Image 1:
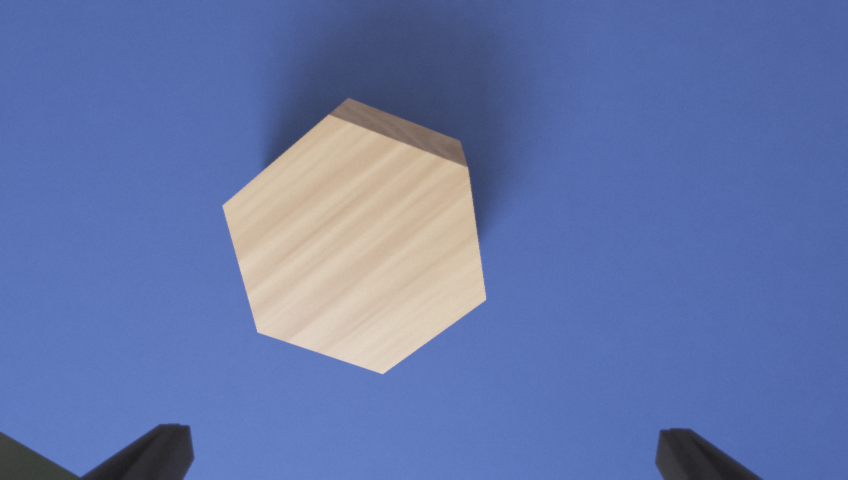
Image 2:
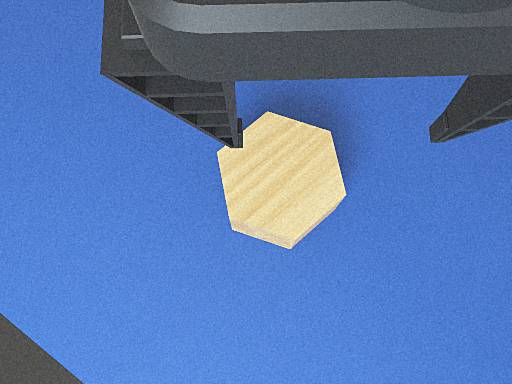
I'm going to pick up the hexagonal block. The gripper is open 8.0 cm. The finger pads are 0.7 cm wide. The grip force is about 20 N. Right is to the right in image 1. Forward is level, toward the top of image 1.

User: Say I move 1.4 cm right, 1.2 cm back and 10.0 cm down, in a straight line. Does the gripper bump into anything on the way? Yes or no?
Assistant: Yes

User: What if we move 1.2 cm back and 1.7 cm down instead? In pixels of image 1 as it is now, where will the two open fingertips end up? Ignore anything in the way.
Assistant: [231, 435] and [619, 438]

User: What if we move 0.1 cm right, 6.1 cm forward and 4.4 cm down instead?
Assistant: [238, 61] and [622, 64]
